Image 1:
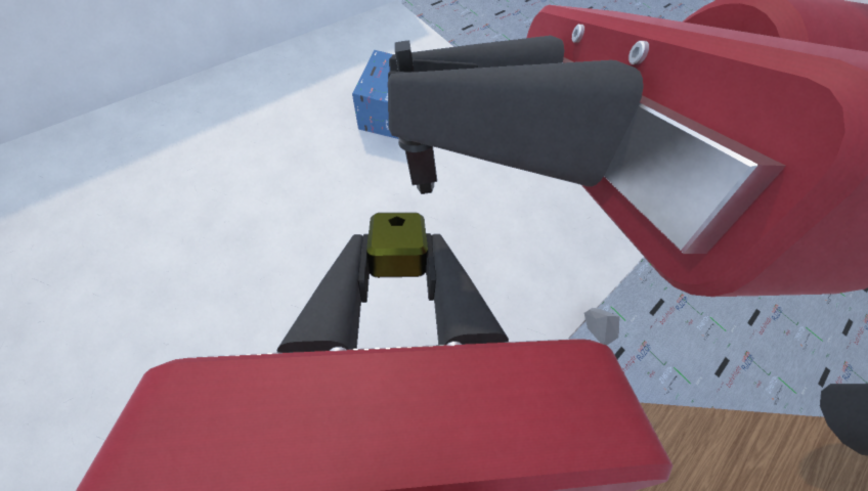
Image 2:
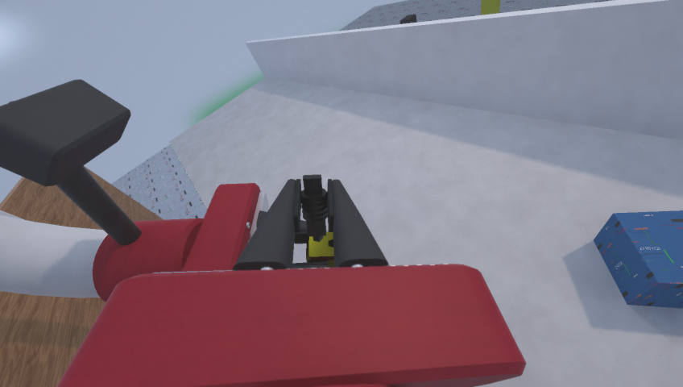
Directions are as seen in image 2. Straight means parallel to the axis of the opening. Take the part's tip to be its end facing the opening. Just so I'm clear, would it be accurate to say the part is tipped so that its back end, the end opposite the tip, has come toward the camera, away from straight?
No
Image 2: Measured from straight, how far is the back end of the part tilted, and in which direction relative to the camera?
11°, away from the camera
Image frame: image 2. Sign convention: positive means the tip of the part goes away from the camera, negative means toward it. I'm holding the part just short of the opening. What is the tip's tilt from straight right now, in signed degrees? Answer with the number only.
-11
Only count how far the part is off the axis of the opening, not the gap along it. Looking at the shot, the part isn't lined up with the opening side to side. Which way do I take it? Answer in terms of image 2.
Right
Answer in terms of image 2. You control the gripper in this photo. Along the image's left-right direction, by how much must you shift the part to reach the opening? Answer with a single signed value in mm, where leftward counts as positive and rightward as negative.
-11 mm
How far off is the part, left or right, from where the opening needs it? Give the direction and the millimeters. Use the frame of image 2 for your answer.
11 mm left
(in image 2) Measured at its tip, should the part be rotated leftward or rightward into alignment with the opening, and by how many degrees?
Leftward, 4°
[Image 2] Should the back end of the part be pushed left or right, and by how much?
Right, 4°
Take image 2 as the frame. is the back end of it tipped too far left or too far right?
left
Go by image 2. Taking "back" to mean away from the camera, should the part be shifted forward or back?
back
